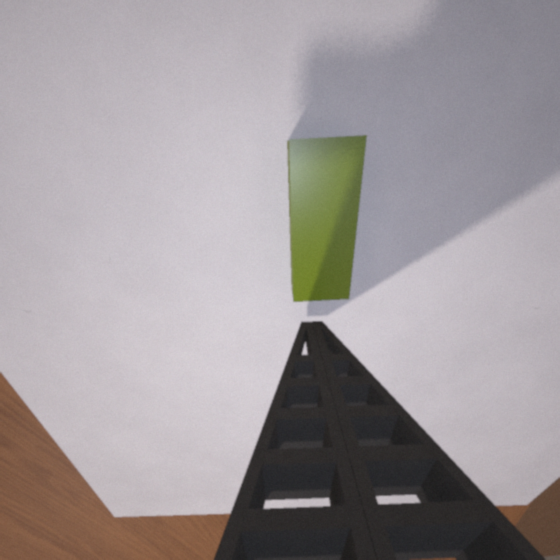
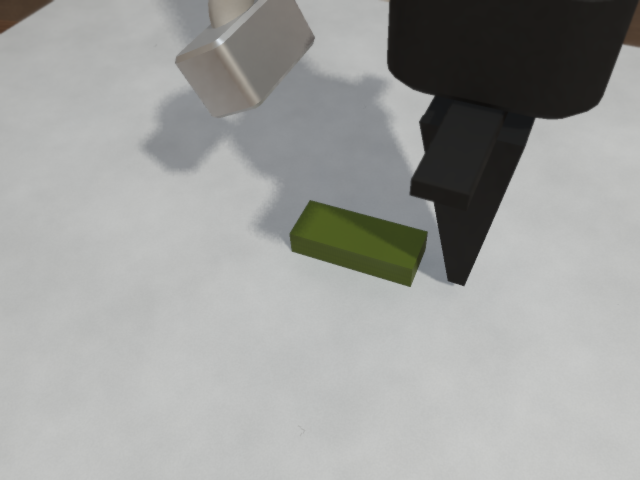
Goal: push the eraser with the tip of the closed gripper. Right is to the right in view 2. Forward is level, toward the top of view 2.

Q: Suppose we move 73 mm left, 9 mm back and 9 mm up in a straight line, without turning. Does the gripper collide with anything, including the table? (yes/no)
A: yes
